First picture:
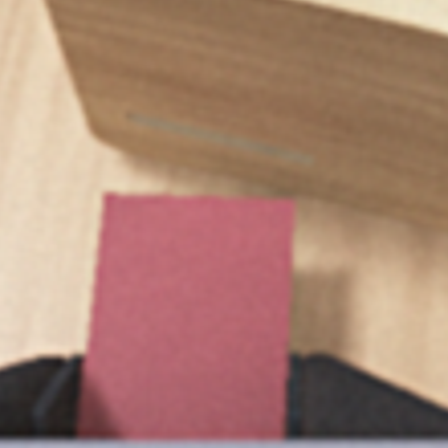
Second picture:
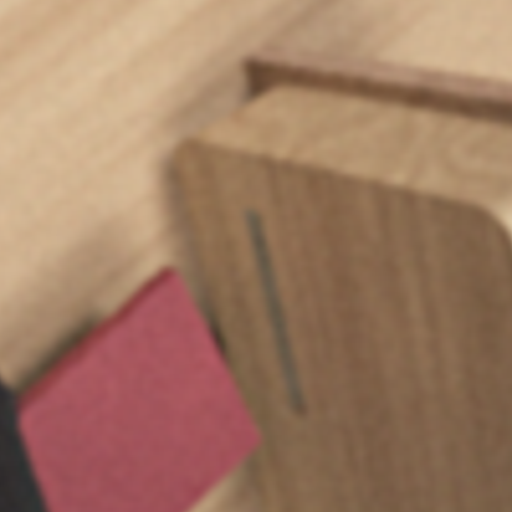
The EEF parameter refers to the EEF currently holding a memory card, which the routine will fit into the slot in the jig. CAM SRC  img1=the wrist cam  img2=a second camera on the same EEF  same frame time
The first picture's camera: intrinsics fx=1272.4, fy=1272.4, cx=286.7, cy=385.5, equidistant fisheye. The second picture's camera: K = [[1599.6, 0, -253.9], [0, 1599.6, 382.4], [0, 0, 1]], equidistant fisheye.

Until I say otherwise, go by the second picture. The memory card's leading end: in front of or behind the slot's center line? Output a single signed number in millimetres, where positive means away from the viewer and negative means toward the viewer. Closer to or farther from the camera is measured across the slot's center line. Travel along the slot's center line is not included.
-0.1
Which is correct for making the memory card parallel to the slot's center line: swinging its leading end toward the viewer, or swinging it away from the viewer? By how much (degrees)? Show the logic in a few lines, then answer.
If it were straight, the memory card would be seen about 61° from end-on
It's seen about 68° from end-on
Its back end leans 68 - 61 = 7° away from the viewer, so its leading end points toward the viewer
So: away, 7°
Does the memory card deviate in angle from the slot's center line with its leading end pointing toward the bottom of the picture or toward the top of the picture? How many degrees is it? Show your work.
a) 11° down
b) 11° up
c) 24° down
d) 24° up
Leading end at (215, 354)
20 mm back along its center line: (80, 485)
If it were straight, that would be at (63, 449)
The difference has a component of 39.6 px toward the bottom of the picture
At about 10.19 px/mm, that's 39.6 / 10.19 = 3.9 mm
Its back end leans asin(3.9 / 20) = 11° that way, so its leading end points toward the top of the picture
So: b
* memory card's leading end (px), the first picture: (199, 198)
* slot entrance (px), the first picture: (219, 138)
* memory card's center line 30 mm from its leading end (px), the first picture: (180, 432)
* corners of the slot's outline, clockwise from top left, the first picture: (127, 112), (312, 156), (312, 165), (130, 121)
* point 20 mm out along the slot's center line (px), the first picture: (171, 279)
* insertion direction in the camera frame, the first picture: [0.28, -0.92, 0.26]
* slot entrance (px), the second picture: (276, 314)
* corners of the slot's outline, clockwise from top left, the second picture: (242, 207), (259, 211), (307, 416), (290, 410)
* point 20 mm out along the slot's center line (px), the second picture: (131, 405)
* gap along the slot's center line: 8.8 mm
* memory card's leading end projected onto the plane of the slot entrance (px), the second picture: (277, 315)
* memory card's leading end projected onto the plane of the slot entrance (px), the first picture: (220, 138)
